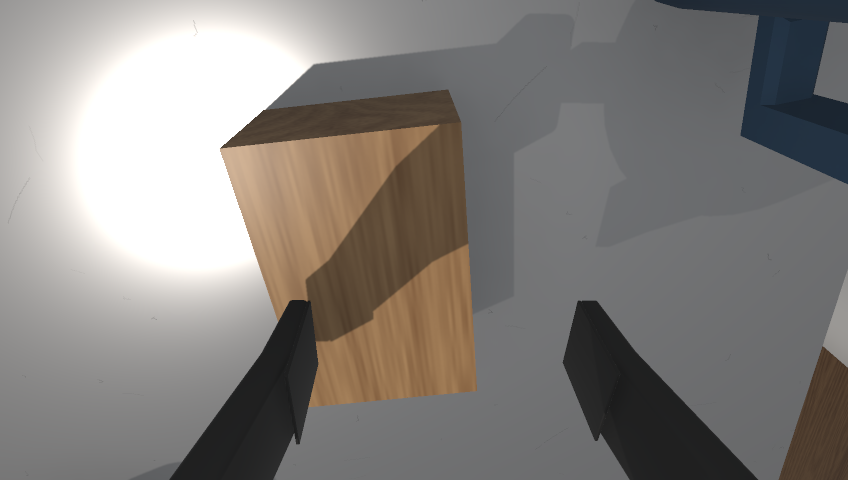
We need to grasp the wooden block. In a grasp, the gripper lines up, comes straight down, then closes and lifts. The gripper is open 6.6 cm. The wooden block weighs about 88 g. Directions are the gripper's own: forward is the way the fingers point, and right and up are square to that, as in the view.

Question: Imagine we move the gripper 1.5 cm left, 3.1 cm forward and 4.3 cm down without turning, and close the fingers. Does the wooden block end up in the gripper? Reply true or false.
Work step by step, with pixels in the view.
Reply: Open fingertips: (299, 365) and (481, 364)
Their height above the table: 1.0 cm
Way in: clear.
The fingers overlap it by 2.5 cm from their tips.
They only catch its edge, so the first finger pushes it aside.
Answer: false

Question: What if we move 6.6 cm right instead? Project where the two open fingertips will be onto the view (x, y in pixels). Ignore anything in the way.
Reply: (569, 332) and (812, 332)

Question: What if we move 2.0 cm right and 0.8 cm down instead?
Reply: (392, 356) and (634, 355)

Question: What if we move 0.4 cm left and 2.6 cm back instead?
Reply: (273, 417) and (589, 414)

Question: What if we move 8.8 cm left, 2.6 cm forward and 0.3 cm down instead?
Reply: (33, 284) and (256, 284)
